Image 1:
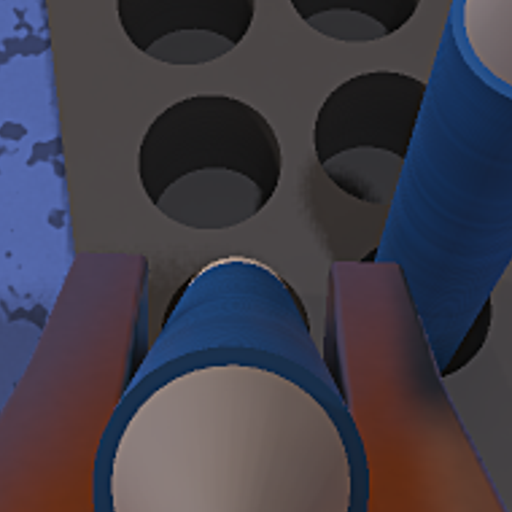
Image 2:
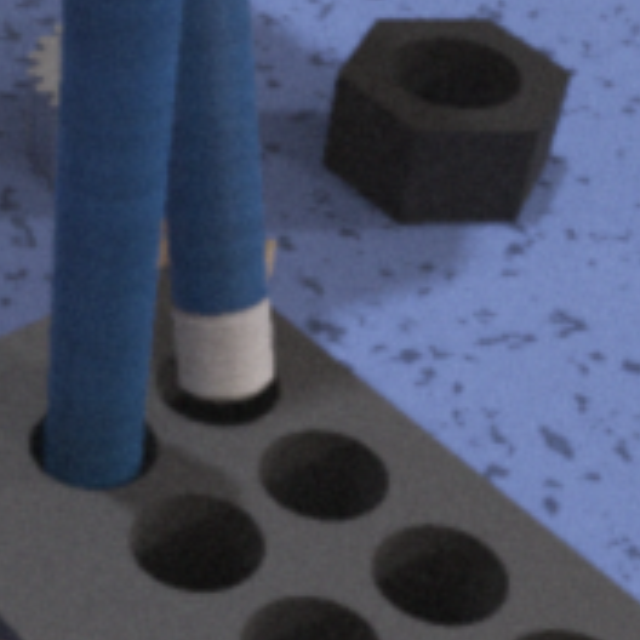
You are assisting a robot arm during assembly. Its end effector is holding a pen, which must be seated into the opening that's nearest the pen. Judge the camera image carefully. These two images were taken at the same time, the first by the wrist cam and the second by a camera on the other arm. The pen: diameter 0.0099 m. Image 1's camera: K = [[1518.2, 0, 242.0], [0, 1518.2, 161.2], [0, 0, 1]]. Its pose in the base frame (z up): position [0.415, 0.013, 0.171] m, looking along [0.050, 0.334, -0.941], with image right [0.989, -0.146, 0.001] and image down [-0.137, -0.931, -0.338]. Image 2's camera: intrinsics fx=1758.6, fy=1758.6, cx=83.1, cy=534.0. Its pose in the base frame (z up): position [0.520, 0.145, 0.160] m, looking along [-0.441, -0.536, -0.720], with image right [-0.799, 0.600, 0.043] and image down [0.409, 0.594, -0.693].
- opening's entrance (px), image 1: (235, 333)
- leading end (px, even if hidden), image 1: (237, 312)
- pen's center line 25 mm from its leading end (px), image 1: (236, 337)
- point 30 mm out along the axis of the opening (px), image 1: (234, 236)
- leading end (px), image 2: (226, 384)
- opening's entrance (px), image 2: (218, 384)
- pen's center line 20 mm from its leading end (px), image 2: (212, 203)
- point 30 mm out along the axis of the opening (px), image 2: (249, 144)
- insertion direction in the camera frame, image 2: [-0.04, 0.69, 0.72]
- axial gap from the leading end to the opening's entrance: 1 mm
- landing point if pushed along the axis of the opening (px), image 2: (225, 394)
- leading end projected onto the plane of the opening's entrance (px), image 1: (237, 315)

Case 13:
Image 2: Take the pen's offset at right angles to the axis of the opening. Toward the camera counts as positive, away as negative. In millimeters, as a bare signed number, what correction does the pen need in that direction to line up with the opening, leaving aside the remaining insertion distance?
-1

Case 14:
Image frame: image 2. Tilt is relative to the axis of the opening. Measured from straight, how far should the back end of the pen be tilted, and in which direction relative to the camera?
15°, toward the camera

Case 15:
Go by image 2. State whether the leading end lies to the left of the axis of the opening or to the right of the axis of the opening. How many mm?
1 mm right

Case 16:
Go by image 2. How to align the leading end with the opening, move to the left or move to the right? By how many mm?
1 mm left

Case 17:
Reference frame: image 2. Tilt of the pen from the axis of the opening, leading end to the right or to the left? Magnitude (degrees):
11° right

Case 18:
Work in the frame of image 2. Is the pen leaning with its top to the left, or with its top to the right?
Top to the left
